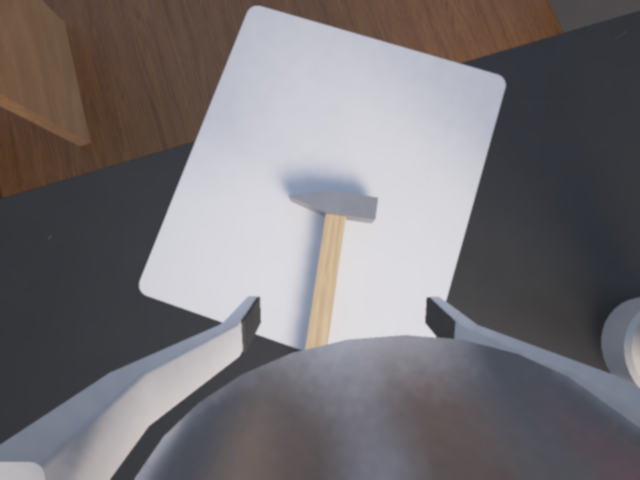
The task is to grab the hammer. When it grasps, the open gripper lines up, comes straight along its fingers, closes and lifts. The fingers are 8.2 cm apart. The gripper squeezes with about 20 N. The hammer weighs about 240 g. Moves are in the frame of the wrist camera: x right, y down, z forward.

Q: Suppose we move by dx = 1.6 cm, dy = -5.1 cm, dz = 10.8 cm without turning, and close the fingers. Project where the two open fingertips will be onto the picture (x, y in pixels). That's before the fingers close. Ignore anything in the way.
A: [304, 222] and [395, 222]

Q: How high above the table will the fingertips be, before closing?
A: 1.3 cm

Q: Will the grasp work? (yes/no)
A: yes

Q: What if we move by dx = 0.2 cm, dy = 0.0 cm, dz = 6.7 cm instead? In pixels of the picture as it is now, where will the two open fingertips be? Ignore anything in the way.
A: [283, 286] and [392, 286]

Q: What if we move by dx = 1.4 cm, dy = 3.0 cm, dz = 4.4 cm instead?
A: [296, 336] and [419, 337]

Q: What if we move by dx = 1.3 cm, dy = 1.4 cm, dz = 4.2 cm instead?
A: [294, 314] and [419, 314]

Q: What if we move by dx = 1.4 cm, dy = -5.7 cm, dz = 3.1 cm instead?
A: [295, 203] and [428, 203]

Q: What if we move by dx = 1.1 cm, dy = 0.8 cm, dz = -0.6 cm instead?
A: [282, 329] and [454, 330]

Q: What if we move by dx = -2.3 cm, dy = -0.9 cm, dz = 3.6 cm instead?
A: [237, 280] and [366, 281]
